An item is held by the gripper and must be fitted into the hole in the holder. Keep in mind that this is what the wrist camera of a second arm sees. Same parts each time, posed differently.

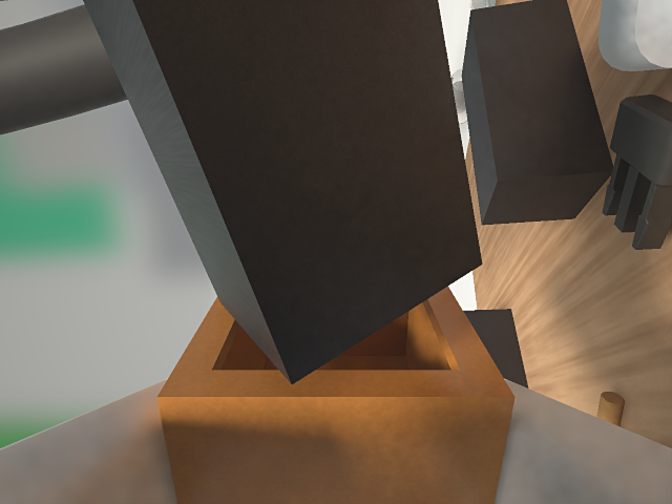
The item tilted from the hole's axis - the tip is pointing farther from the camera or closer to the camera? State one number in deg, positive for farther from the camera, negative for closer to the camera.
1

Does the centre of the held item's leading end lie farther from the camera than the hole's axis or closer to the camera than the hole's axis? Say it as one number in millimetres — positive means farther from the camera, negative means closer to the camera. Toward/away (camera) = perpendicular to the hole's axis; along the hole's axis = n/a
-3.6

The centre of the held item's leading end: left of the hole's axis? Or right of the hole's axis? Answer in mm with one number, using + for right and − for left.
0.2

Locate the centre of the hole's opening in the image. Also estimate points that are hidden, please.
(336, 309)

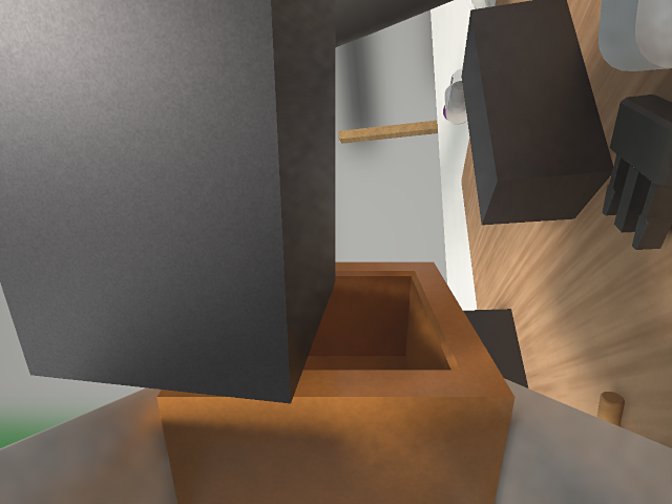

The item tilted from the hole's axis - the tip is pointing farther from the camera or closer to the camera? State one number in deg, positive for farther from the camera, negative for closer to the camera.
0

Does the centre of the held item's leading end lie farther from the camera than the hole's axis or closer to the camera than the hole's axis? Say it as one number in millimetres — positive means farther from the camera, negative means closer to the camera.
-7.5

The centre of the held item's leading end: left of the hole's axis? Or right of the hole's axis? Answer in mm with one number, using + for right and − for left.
-23.0

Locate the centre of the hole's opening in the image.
(336, 309)

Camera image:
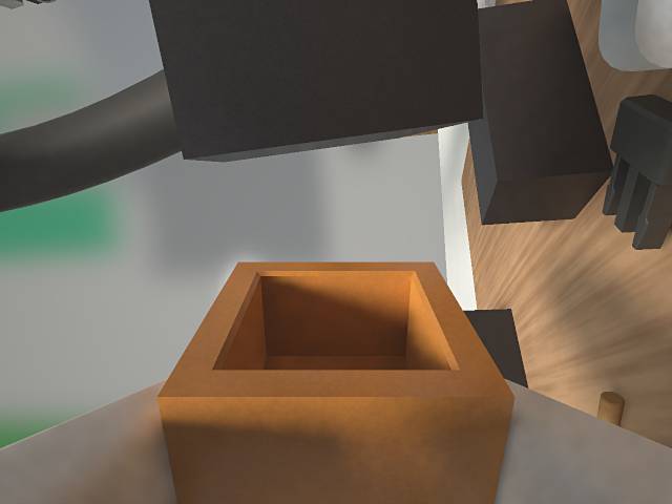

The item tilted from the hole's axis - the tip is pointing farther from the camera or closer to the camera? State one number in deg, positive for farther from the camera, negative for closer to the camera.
-8

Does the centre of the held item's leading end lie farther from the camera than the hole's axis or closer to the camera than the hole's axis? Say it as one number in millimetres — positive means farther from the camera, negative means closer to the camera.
-3.8

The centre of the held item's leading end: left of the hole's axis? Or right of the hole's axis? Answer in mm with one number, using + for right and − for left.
-2.3

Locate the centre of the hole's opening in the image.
(336, 309)

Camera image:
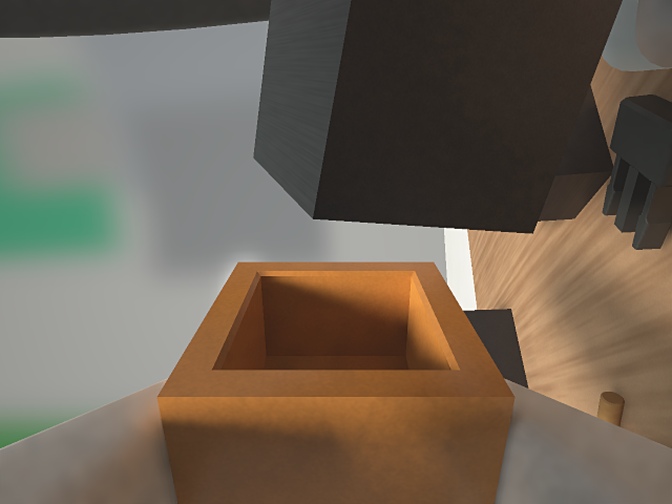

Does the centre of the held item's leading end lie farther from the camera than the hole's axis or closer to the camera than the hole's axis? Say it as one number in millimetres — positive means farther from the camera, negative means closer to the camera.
-1.5

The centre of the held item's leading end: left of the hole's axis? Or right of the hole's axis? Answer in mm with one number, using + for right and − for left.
7.6

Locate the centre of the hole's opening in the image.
(336, 309)

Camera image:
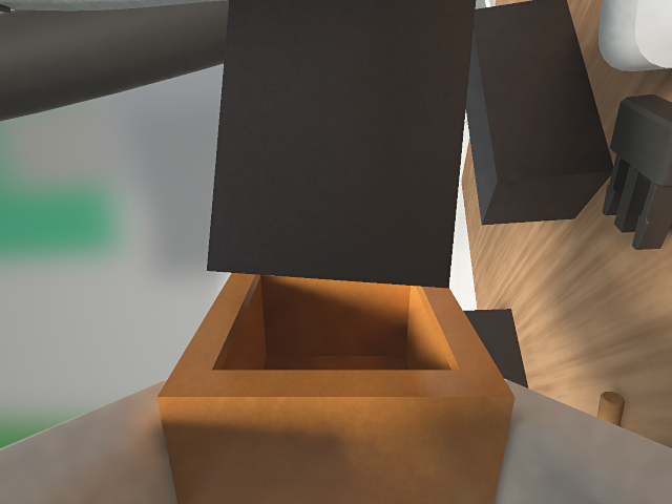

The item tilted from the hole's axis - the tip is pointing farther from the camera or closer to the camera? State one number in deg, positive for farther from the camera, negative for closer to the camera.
-20

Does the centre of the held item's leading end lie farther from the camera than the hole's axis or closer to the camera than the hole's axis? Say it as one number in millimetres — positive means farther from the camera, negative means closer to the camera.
0.0

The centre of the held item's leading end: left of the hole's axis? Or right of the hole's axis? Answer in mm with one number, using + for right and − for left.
-3.7

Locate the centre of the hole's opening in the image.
(336, 309)

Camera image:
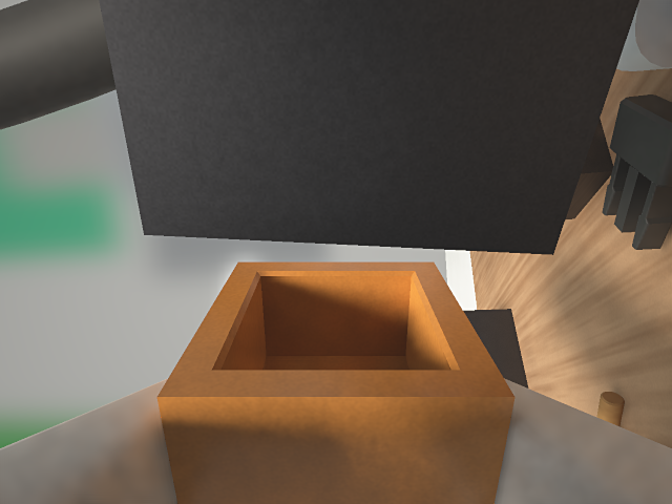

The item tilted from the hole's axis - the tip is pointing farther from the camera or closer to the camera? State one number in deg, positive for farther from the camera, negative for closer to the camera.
7

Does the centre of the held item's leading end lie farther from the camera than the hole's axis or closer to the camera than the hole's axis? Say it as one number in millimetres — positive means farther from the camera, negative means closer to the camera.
-20.1

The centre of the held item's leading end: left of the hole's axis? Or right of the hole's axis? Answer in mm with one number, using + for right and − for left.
1.8

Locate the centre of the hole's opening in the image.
(336, 309)

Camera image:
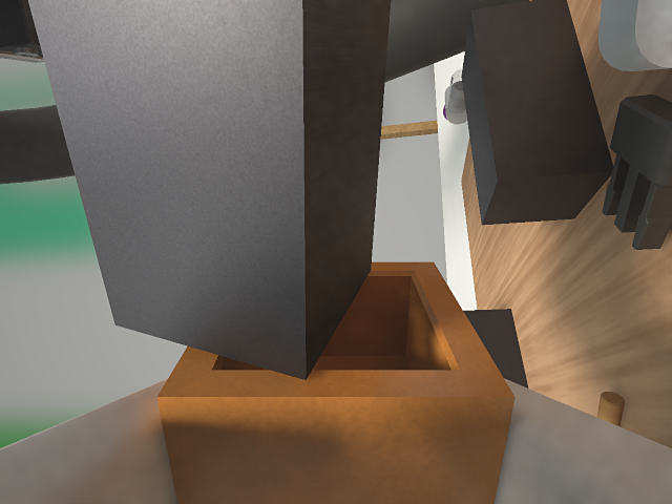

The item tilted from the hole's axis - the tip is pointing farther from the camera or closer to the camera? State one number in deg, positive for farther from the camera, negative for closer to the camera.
6

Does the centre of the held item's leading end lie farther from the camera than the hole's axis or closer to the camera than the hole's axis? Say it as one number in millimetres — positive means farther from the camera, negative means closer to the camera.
3.0

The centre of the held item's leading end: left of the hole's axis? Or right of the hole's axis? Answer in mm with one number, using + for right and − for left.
-15.7

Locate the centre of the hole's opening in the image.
(336, 309)
